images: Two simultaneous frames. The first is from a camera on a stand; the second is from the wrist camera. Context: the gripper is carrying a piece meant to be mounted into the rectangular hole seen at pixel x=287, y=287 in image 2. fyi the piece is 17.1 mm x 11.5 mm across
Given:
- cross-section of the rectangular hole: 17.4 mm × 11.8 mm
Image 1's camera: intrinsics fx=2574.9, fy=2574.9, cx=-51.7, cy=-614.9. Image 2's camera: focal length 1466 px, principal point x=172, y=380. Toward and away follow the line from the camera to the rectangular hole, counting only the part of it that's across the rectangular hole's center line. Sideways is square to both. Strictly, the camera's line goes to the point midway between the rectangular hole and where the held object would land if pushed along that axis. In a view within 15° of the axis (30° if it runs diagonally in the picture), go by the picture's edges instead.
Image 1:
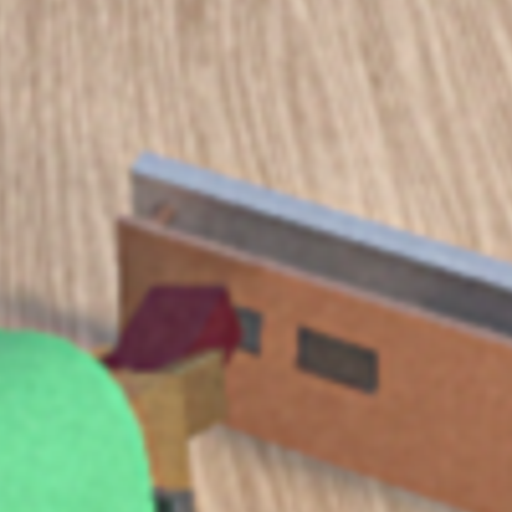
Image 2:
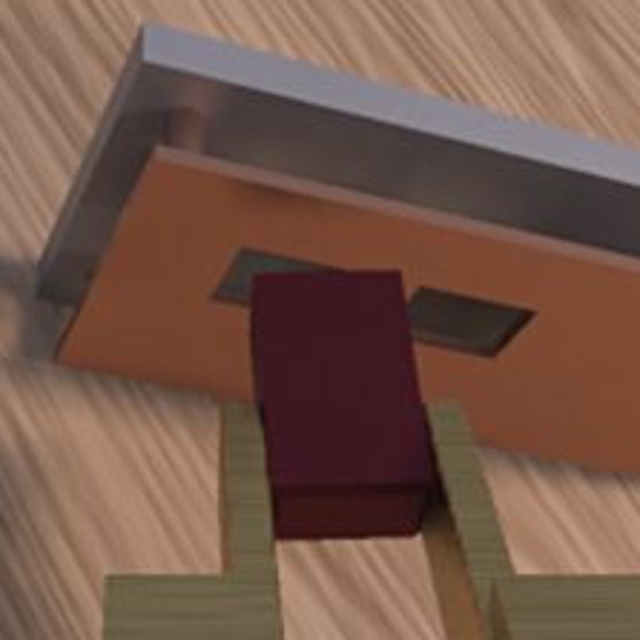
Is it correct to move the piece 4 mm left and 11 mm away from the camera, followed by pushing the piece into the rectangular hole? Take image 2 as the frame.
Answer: Not yet. Swing the piece's tail end 2.0° left, pivoting on its tip. Roll it 19.1° clockwise, as seen from its tail end. Then make that move, and guide it straight in.
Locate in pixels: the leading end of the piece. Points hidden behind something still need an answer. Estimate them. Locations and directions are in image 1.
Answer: x=199, y=306
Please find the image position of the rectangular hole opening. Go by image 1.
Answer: x=222, y=322
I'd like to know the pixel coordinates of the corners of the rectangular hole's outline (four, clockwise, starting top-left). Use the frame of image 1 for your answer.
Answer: x=183, y=286, x=262, y=312, x=262, y=358, x=183, y=332
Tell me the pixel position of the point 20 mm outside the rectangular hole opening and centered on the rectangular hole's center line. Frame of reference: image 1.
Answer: x=183, y=387
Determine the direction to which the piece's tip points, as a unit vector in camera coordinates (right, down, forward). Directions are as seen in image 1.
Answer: [0.45, -0.32, 0.83]
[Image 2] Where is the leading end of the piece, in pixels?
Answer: x=322, y=296
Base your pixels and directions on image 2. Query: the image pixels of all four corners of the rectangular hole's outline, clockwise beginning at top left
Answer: x=241, y=246, x=369, y=274, x=330, y=325, x=208, y=300
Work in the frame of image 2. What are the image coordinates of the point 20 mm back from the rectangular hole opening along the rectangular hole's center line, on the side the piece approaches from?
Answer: x=295, y=418
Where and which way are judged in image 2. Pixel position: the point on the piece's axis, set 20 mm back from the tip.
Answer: x=338, y=438
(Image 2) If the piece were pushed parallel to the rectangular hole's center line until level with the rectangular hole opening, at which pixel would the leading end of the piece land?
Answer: x=317, y=231
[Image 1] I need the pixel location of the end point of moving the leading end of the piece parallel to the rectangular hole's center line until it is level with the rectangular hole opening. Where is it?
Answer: x=218, y=275
